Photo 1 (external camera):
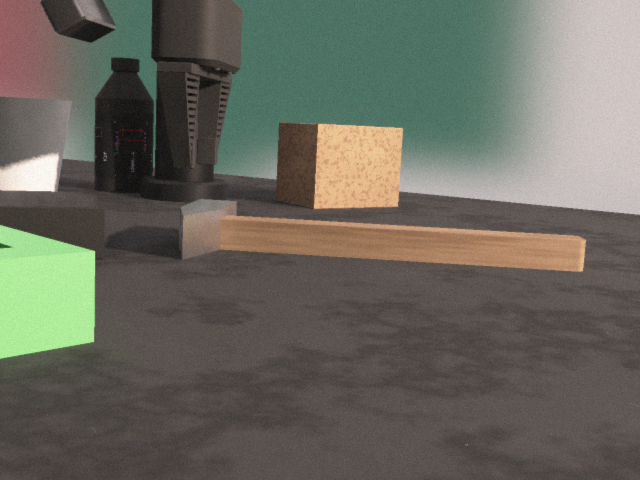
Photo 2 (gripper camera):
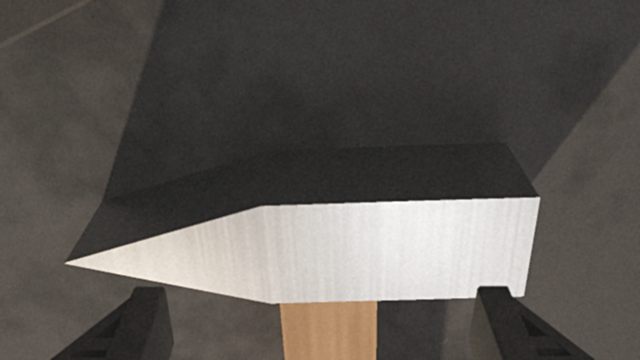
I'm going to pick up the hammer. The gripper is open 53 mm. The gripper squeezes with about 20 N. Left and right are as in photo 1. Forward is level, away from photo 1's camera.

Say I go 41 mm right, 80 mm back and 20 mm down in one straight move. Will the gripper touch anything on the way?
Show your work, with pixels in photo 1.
Path of the gripper's tip: (195, 165) to (245, 212)
Height above the table: 53 mm to 33 mm
Nothing is in the way.
Answer: No
